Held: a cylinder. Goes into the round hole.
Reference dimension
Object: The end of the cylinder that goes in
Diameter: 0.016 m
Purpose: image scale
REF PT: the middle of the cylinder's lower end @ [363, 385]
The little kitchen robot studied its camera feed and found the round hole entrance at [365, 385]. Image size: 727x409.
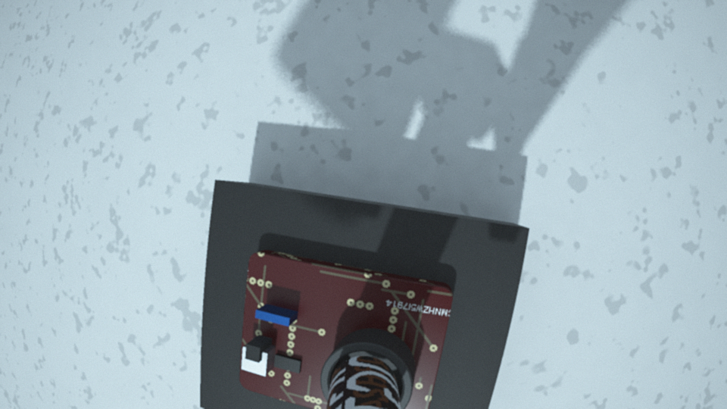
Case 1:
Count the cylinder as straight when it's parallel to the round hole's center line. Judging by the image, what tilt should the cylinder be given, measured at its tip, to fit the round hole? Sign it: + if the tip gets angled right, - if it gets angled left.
10°

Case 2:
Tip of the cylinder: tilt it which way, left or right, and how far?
10° to the right

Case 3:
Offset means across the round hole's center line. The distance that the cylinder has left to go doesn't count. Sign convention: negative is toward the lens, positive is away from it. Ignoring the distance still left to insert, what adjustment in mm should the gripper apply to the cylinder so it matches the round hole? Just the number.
0.9

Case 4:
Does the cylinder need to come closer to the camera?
No.

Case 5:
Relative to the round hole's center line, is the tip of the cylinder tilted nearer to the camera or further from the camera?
further

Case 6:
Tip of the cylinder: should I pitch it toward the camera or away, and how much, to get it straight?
Toward, 4°

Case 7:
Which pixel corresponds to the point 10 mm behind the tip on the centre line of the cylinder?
[363, 404]

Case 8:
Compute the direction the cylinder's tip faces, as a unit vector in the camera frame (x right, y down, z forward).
[0.00, 0.00, 1.00]

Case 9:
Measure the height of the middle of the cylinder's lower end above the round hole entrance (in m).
0.0016

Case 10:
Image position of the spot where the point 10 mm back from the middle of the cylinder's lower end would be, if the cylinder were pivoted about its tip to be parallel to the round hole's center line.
[355, 404]

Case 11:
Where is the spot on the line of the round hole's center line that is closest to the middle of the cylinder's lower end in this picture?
[364, 388]

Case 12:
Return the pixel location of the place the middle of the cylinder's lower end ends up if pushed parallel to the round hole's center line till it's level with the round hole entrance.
[364, 382]
